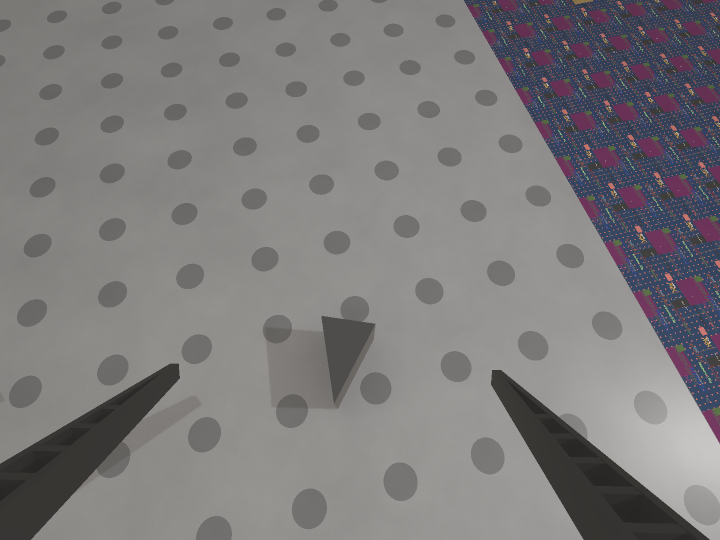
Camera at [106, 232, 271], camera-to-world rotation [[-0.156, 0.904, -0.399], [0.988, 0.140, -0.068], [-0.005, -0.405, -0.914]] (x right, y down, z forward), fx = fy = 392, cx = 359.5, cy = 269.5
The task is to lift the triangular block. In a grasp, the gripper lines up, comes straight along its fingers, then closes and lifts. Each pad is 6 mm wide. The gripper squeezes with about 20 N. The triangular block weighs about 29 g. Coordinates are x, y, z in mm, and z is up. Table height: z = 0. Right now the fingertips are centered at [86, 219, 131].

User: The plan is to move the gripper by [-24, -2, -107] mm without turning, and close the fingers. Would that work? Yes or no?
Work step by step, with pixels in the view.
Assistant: Open fingertips: [261, 361] and [436, 364]
Their height above the table: 24 mm
Way in: clear.
The fingers overlap it by 19 mm from their tips.
Width at the pads: 19 mm
Once gripped, the pads press on it about 20° from head-on.
Weight: about 29 g
Center of mass: [345, 352]
The pads can hold that.
Answer: Yes
